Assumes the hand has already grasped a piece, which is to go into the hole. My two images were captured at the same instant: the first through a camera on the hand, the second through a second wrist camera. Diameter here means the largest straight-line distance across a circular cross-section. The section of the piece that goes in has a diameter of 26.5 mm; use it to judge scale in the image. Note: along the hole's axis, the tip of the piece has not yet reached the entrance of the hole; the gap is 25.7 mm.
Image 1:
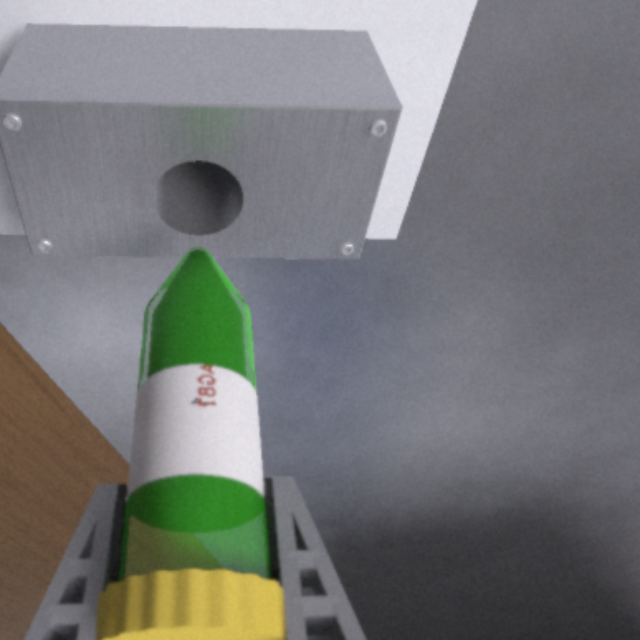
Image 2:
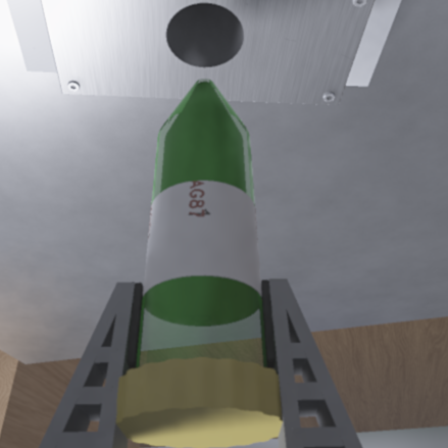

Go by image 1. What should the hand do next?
It's lined up and straight, so slide it straight in.
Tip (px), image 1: (198, 255)
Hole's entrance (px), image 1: (198, 200)
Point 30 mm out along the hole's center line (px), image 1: (197, 266)
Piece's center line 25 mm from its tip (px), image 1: (197, 323)
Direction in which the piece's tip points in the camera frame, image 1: [-0.01, -0.75, 0.66]
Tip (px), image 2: (204, 86)
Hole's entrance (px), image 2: (205, 37)
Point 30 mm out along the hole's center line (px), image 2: (204, 94)
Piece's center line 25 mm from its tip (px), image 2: (203, 144)
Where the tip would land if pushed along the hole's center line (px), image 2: (205, 37)
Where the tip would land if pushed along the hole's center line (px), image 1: (198, 199)
